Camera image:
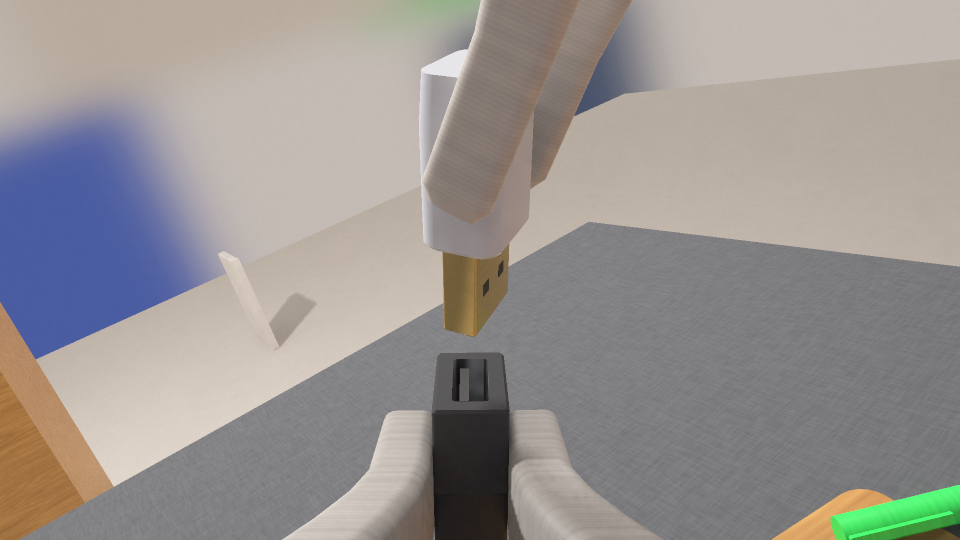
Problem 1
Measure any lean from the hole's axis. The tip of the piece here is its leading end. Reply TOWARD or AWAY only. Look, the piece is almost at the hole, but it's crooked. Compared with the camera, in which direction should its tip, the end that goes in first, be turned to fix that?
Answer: TOWARD
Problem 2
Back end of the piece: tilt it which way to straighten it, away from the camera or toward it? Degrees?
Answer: Away from the camera, 11°
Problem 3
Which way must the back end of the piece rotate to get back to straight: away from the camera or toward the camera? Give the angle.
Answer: Away from the camera, 11°
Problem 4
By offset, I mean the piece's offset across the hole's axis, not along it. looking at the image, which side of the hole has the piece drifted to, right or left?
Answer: right
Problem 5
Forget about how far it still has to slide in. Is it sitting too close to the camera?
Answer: Yes
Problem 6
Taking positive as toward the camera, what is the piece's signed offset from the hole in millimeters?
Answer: +2 mm
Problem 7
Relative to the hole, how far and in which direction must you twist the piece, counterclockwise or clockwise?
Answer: Twist it 23° counterclockwise.
